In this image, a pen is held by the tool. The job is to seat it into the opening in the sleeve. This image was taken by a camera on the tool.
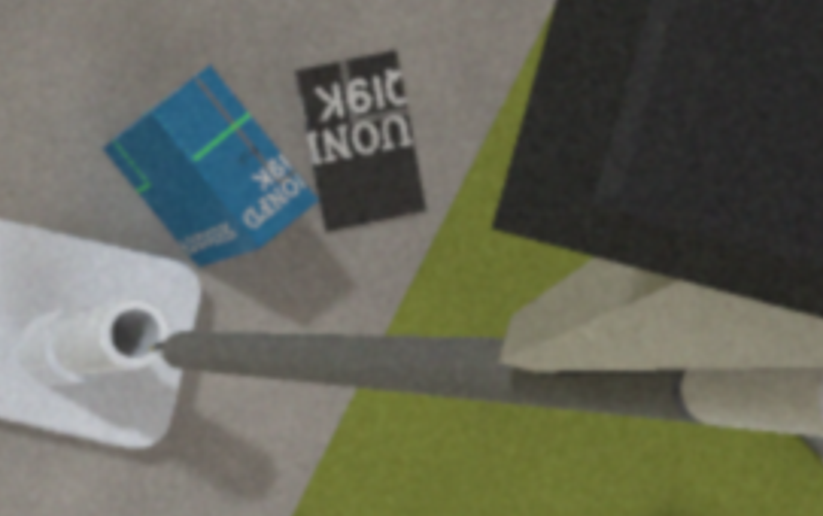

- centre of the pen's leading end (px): [150, 348]
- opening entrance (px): [135, 333]
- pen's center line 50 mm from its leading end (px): [294, 357]
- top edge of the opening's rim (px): [131, 309]
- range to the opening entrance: 22.7 cm
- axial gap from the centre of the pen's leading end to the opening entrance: 13 mm
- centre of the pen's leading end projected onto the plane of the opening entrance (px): [125, 352]
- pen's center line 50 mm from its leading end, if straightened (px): [292, 327]
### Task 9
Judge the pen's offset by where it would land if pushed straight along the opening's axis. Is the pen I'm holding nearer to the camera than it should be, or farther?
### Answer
It's nearer than it should be.
